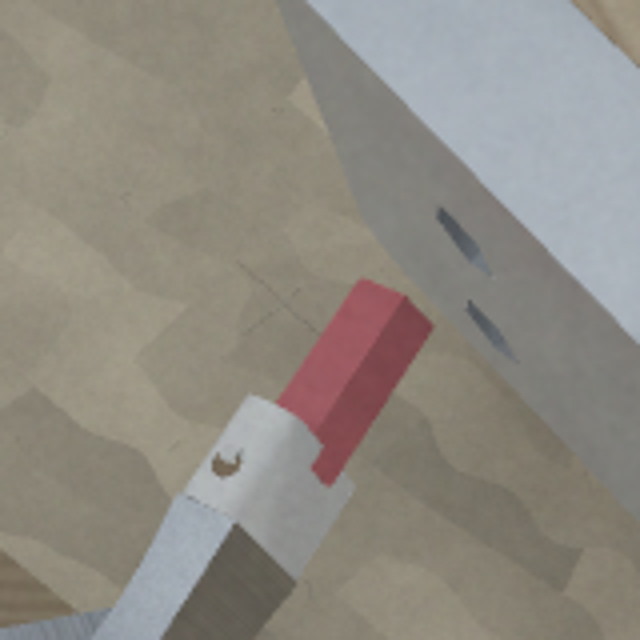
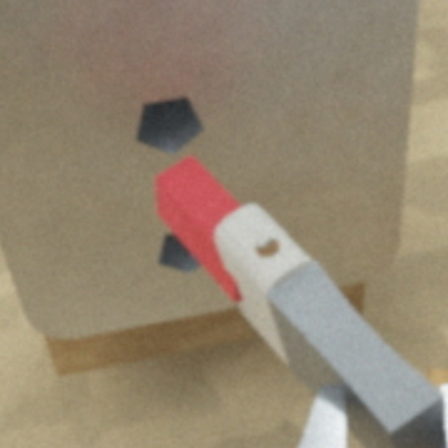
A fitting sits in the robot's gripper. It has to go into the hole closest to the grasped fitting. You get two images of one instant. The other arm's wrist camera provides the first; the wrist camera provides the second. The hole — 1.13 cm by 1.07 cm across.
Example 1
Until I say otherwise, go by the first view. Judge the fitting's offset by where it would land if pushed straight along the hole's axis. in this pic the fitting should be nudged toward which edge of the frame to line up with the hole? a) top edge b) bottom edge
a
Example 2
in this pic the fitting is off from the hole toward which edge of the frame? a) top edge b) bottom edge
b
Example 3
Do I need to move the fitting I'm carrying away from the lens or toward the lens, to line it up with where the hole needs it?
I need to move it toward the lens.
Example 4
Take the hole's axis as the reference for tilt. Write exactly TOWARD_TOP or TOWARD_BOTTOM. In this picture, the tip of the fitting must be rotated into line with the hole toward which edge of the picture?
TOWARD_BOTTOM
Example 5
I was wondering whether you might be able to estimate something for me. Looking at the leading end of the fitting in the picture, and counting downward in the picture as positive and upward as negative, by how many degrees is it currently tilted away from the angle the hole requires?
-18°
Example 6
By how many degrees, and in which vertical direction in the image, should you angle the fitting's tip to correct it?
18° down
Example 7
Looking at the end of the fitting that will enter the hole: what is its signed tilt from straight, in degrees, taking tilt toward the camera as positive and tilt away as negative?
-9°
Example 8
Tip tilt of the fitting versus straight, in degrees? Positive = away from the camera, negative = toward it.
+9°
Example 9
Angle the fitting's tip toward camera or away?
toward
